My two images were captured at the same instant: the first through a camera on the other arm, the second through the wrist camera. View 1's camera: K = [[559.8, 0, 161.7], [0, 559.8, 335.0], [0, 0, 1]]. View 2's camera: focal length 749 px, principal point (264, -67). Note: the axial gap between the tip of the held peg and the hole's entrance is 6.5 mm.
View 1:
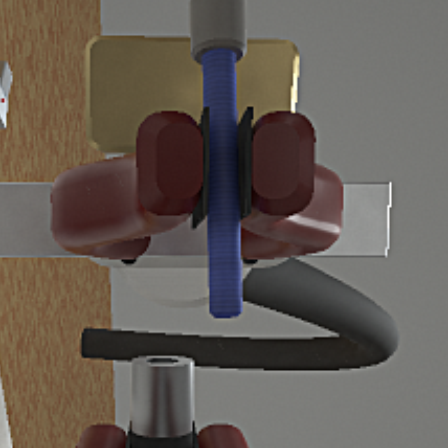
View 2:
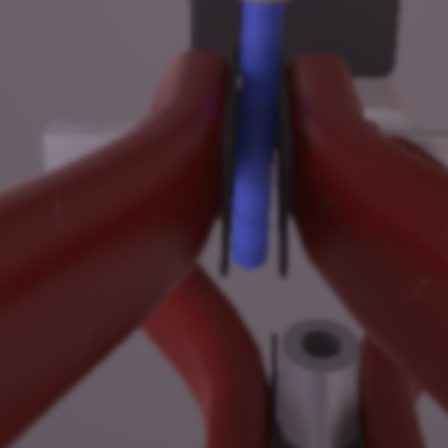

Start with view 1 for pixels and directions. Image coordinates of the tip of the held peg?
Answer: (226, 317)
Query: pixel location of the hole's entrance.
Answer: (162, 360)
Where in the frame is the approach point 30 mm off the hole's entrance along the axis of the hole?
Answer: (162, 136)
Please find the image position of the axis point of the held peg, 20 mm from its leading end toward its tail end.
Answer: (221, 160)
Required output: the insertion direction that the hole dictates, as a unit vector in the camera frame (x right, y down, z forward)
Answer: [0.00, 0.99, 0.12]
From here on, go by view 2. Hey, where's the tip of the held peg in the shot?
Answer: (249, 261)
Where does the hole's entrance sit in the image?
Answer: (321, 344)
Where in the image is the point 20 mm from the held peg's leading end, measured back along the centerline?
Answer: (258, 106)
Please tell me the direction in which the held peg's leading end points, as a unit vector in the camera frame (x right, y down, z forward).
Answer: [-0.05, 0.97, 0.24]
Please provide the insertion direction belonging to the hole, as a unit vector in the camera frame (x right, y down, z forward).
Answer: [-0.02, 0.99, 0.15]
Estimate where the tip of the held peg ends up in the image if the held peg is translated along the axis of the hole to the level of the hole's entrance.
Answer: (248, 312)
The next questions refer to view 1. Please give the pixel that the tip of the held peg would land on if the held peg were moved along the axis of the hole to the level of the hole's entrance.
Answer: (225, 367)
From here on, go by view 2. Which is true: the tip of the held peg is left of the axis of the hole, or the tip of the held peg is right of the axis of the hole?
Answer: left
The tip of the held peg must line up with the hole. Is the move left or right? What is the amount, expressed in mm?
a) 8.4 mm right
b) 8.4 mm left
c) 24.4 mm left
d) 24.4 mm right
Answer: a
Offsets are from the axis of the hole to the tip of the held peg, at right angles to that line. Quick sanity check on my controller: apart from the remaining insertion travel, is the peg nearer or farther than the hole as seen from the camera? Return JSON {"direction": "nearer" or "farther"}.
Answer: {"direction": "farther"}
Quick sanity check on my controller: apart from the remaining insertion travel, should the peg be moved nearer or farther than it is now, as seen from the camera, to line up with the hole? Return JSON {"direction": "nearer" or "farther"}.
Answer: {"direction": "nearer"}
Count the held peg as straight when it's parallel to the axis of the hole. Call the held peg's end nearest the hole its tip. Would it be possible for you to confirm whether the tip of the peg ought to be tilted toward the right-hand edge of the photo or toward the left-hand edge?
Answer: It ought to be tilted toward the right-hand edge.
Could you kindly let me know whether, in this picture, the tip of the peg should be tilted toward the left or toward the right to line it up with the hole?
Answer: The tip should be tilted toward the right.
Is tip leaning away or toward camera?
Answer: away
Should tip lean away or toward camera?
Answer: toward
